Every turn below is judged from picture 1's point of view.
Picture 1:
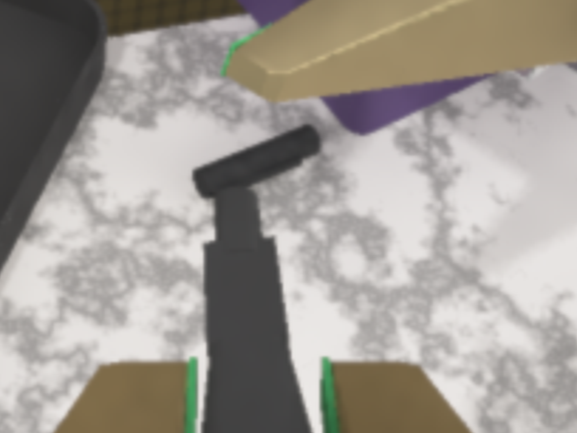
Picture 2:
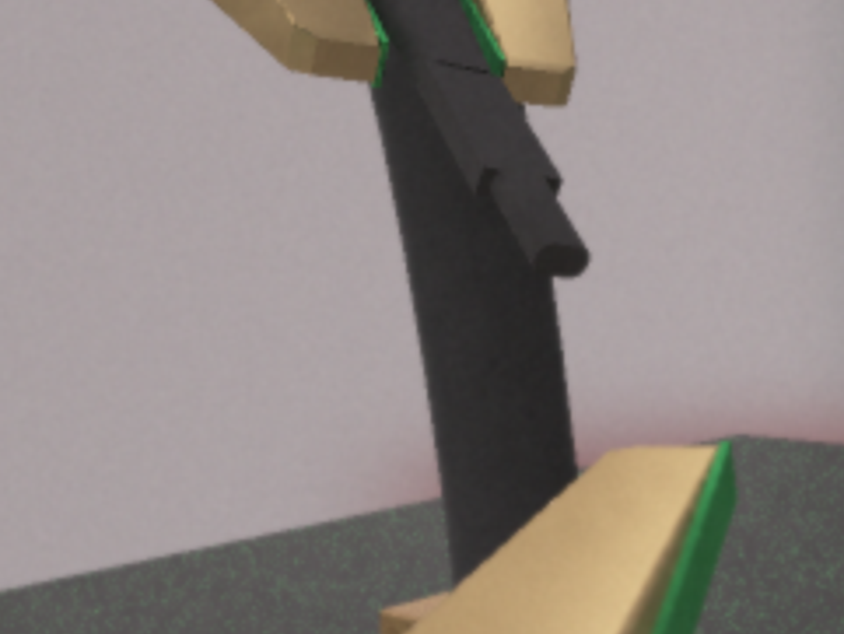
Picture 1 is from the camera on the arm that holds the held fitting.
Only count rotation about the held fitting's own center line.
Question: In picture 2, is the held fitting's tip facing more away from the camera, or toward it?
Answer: toward
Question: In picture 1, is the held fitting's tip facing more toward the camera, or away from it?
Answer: away
